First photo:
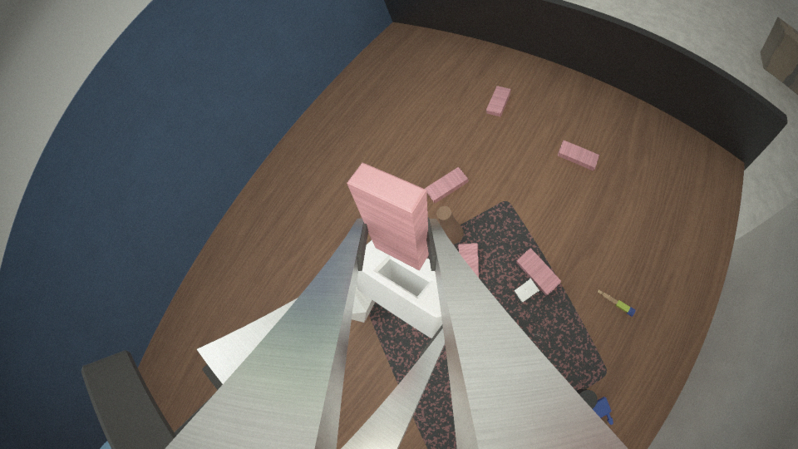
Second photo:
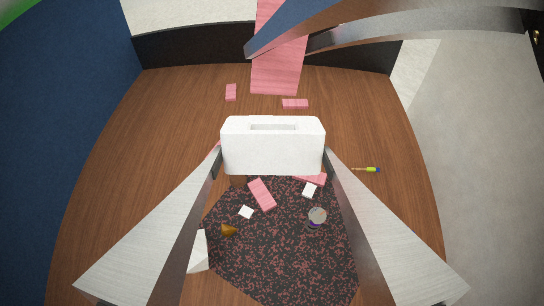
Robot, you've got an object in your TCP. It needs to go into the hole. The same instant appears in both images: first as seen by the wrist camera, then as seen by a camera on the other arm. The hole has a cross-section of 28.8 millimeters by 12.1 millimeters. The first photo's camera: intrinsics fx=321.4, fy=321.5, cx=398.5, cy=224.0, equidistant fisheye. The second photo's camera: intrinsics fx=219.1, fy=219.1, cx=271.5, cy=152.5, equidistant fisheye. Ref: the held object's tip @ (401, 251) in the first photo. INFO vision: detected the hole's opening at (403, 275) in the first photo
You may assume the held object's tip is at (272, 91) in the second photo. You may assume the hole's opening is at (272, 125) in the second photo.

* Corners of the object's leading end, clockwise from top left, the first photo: (385, 235), (426, 255), (418, 269), (377, 247)
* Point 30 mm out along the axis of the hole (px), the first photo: (402, 242)
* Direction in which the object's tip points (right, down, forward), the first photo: [0.10, 0.43, 0.90]
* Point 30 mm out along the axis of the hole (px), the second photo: (273, 78)
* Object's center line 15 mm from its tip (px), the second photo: (275, 68)
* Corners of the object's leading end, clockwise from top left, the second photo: (251, 86), (291, 89), (294, 96), (251, 93)
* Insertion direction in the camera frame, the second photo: [0.00, 0.87, 0.49]
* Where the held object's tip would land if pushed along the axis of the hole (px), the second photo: (272, 125)
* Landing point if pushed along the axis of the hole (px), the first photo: (402, 275)

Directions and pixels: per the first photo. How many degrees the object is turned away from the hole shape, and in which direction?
5.6° counterclockwise

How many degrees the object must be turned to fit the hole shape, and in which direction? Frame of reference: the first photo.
5.6° clockwise

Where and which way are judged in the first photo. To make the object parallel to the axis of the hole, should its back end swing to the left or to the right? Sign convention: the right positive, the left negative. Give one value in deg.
4.7

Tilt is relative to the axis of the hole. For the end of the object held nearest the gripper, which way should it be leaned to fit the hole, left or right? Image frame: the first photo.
right

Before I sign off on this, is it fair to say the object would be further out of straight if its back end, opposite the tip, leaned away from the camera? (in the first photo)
No

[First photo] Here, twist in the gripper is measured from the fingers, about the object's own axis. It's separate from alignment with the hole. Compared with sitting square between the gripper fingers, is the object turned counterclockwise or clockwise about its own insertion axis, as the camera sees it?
Clockwise

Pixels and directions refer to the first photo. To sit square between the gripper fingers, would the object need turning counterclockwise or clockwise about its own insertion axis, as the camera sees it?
Counterclockwise
